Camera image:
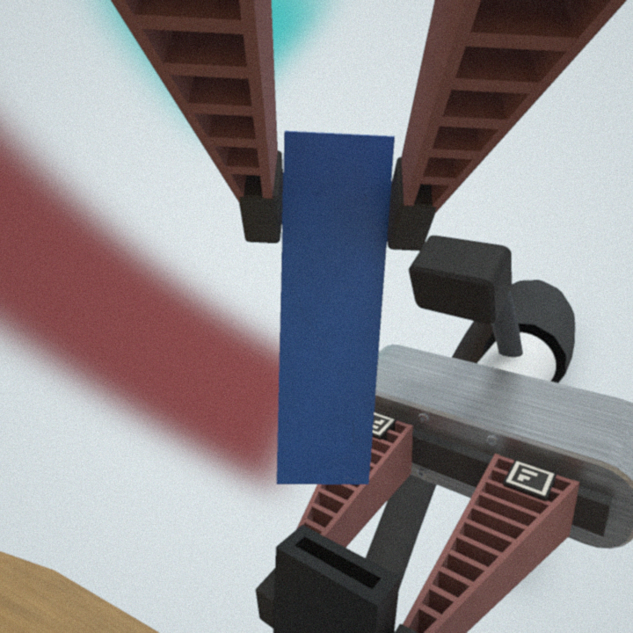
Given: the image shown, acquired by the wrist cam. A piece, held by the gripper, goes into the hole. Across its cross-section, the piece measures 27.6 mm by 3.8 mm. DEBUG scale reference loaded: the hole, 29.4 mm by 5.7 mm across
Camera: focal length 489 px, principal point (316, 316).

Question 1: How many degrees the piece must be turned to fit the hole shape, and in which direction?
39° clockwise
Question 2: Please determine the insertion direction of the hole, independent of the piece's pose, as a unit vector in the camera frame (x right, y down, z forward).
[-0.05, 0.97, 0.25]
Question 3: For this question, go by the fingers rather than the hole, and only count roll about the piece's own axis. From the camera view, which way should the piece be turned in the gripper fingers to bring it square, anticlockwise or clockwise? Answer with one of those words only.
clockwise
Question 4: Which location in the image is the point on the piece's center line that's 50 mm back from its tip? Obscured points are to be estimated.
(330, 321)
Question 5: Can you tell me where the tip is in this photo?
(322, 481)
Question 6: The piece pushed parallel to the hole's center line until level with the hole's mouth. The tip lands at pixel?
(317, 561)
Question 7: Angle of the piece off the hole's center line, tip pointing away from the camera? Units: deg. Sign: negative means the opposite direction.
0
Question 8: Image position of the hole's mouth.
(336, 561)
